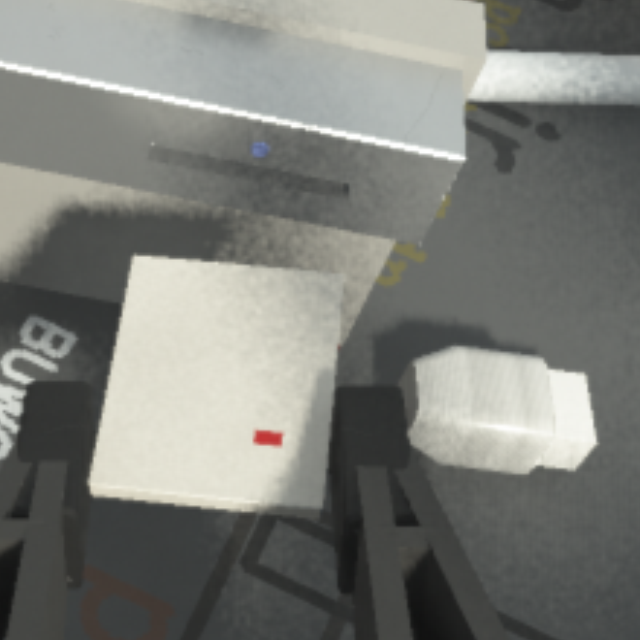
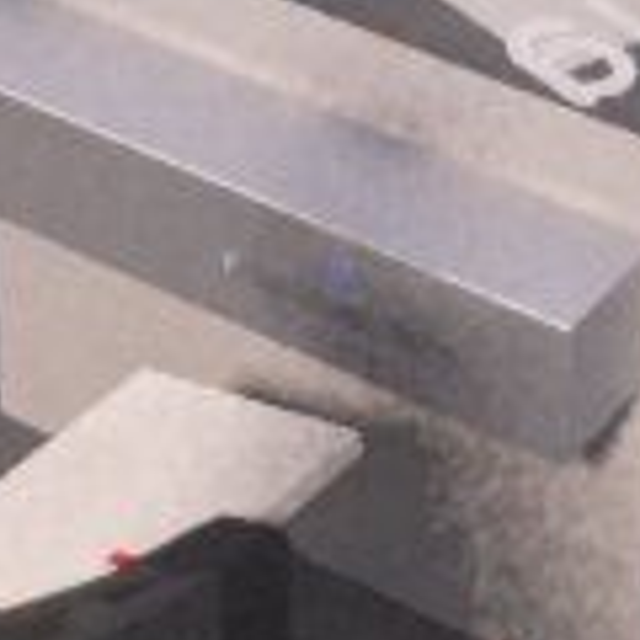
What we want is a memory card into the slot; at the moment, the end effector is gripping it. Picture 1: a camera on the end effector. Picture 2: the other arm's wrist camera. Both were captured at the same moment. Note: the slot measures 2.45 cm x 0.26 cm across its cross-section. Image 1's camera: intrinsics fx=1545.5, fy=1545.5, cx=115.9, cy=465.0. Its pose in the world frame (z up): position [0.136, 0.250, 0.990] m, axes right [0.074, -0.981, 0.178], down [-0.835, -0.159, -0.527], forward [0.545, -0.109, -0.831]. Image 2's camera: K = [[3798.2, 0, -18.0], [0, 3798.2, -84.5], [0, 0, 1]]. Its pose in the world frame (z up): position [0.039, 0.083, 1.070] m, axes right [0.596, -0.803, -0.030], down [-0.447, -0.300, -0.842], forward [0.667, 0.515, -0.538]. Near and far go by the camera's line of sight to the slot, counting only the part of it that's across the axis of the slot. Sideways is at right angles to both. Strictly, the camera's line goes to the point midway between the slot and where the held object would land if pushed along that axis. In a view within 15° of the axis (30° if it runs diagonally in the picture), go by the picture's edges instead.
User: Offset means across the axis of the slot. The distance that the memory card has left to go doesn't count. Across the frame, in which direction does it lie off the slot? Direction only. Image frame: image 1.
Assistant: left

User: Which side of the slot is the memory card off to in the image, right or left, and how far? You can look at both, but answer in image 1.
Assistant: Left, 0.7 mm

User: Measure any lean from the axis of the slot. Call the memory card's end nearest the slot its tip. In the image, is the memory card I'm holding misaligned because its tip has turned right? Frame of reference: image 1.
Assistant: Yes

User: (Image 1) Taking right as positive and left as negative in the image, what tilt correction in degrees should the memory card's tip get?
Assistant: -3°

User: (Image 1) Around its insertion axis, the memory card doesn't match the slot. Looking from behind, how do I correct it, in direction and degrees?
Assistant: Clockwise by 13°

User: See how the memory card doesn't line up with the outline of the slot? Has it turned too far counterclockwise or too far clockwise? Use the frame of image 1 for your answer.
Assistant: counterclockwise

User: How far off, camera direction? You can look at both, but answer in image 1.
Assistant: 2.3 mm too far from the camera.

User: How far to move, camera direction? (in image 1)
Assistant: 2.3 mm toward the camera.

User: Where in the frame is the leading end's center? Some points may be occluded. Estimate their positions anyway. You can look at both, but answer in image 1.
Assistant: [238, 269]

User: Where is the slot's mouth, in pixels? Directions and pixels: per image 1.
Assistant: [250, 172]

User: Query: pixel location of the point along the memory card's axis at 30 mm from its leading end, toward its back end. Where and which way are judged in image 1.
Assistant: [206, 486]

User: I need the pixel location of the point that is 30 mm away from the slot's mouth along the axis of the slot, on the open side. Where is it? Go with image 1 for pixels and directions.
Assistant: [237, 377]

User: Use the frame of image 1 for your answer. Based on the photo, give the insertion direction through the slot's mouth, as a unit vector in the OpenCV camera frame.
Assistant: [0.09, -0.83, 0.55]

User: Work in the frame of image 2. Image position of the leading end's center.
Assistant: [251, 408]

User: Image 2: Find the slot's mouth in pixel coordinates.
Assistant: [337, 311]

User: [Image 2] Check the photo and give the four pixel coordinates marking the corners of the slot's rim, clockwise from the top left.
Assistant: [223, 250], [457, 351], [455, 374], [222, 272]

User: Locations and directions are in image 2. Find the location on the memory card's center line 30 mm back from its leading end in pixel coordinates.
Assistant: [25, 592]

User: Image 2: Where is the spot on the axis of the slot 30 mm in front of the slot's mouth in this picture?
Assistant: [138, 495]

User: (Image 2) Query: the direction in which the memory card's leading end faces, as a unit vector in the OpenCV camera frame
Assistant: [0.66, -0.42, 0.63]

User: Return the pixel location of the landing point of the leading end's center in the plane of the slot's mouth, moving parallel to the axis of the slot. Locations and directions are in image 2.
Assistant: [334, 331]

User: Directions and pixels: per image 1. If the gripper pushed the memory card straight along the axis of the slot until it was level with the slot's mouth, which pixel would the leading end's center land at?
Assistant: [243, 186]

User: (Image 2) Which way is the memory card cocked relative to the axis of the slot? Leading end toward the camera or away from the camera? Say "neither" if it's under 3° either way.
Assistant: neither

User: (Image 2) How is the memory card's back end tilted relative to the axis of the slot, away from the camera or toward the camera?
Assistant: away

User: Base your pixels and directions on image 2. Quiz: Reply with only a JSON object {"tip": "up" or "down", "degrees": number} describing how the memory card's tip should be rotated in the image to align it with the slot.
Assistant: {"tip": "up", "degrees": 3}
